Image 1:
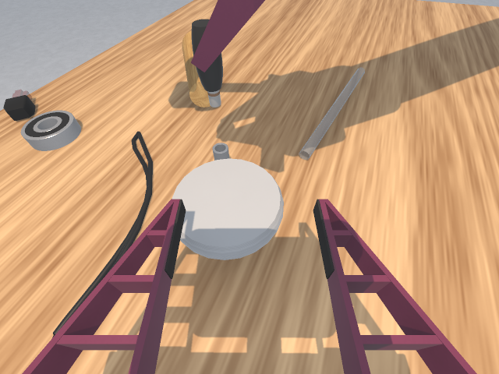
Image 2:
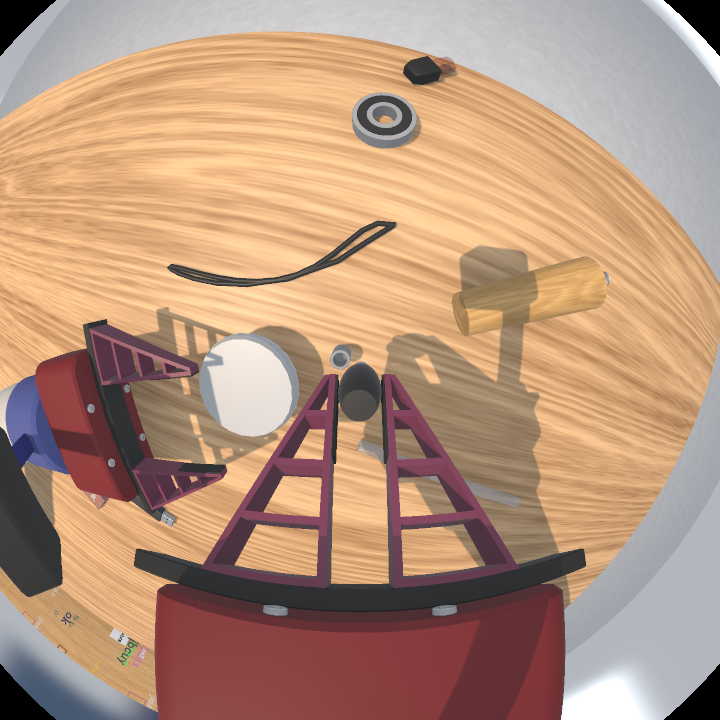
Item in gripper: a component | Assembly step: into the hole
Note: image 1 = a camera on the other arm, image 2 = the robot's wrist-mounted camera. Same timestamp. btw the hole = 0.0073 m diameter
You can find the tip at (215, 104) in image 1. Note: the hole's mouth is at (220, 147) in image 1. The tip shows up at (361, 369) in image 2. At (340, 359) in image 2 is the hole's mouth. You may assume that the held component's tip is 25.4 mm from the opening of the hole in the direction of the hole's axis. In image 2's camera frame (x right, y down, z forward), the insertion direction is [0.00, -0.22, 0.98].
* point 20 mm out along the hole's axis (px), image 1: (216, 122)
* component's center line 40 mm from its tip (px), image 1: (203, 31)
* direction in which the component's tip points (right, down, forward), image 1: [0.03, 0.61, 0.79]
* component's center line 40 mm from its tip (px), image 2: (359, 401)
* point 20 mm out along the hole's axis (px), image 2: (337, 369)
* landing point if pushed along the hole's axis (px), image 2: (360, 356)
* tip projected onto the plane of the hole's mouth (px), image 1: (220, 136)

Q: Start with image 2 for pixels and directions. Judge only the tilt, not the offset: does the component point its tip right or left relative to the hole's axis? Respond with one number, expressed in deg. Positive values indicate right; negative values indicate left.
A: 1

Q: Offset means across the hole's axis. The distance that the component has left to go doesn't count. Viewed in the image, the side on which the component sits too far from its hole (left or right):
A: Right

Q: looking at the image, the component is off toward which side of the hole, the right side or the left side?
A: the right side

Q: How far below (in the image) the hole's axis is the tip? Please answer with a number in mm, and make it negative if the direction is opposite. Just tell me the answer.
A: -1.7

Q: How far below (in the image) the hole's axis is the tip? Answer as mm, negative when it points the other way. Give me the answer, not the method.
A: -1.7

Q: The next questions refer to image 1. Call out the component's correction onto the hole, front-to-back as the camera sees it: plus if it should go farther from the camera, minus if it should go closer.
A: -10.9 mm

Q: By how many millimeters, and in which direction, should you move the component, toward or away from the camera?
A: 10.9 mm toward the camera
